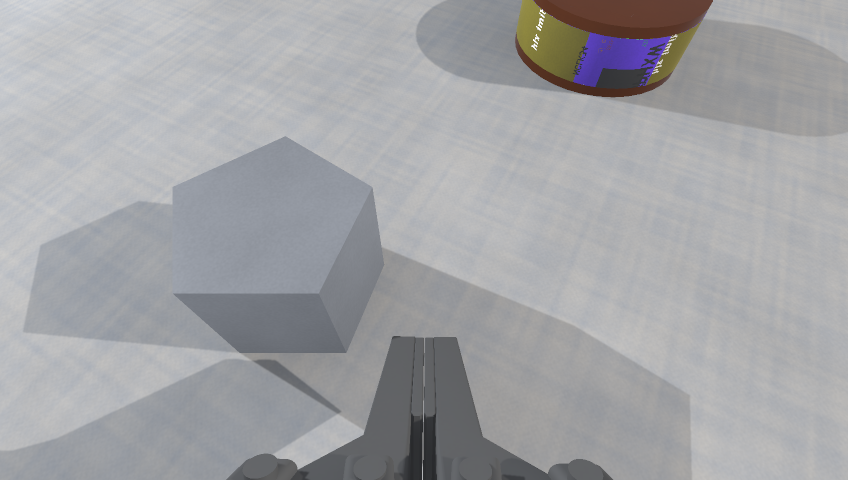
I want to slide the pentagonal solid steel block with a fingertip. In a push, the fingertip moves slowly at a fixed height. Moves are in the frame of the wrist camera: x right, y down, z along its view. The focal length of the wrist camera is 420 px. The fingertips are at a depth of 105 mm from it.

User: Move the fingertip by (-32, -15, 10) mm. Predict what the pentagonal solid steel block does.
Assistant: It slides, and turns clockwise by about 15° (seen from above).
